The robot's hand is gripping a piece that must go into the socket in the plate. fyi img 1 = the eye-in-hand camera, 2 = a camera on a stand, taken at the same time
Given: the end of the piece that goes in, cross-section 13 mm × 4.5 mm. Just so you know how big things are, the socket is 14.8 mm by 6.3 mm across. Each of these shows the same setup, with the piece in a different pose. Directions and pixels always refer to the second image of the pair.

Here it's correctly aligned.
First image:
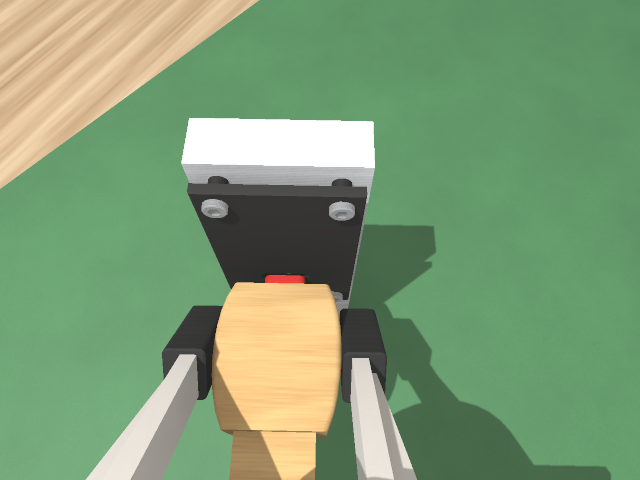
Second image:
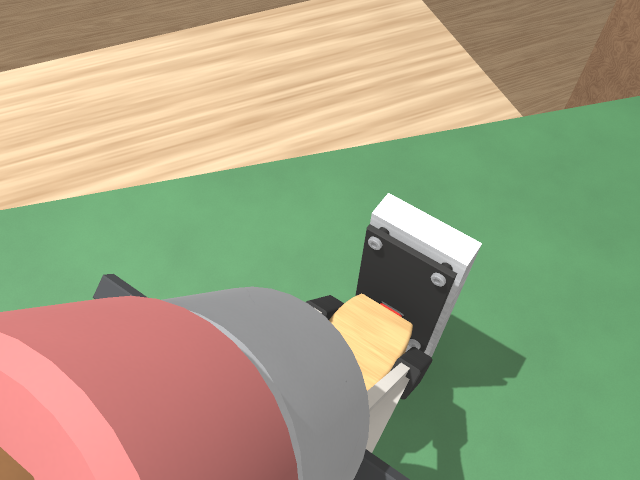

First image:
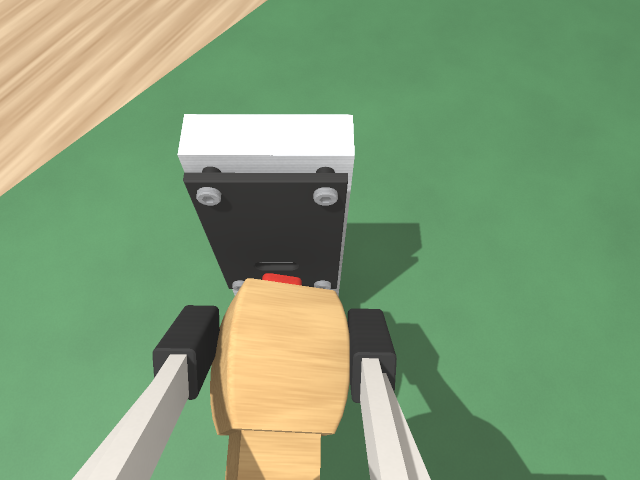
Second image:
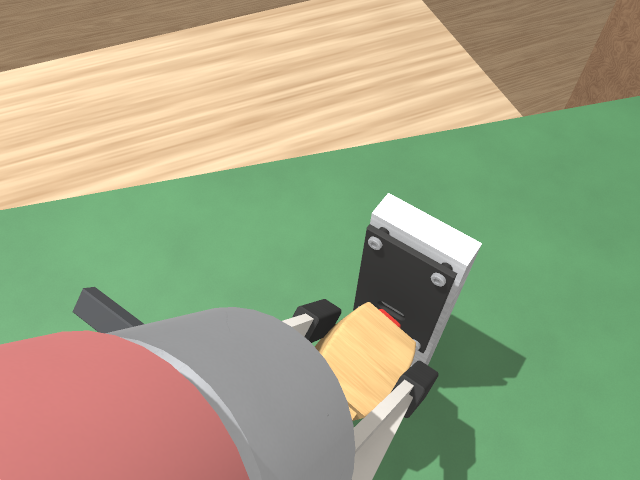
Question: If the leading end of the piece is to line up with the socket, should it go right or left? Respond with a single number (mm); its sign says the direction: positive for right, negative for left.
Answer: -1.5
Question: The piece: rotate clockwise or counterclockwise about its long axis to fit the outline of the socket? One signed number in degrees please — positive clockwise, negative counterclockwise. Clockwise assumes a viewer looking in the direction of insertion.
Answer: -20
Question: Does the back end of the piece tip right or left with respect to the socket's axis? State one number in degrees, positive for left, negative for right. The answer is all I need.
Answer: 1
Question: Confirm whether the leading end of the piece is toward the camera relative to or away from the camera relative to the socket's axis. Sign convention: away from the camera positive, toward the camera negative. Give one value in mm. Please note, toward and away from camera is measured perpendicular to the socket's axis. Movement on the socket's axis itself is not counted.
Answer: -7.6
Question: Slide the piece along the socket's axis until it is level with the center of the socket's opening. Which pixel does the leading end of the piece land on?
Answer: (398, 306)
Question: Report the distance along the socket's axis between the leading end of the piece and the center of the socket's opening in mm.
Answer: 7.3 mm
